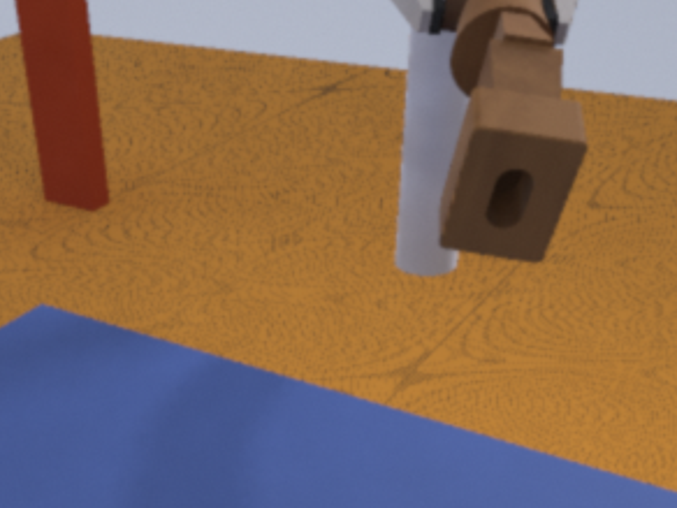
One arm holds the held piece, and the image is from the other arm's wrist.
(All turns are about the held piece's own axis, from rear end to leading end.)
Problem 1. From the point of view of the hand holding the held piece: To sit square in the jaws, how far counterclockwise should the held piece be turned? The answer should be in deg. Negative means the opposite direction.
-3
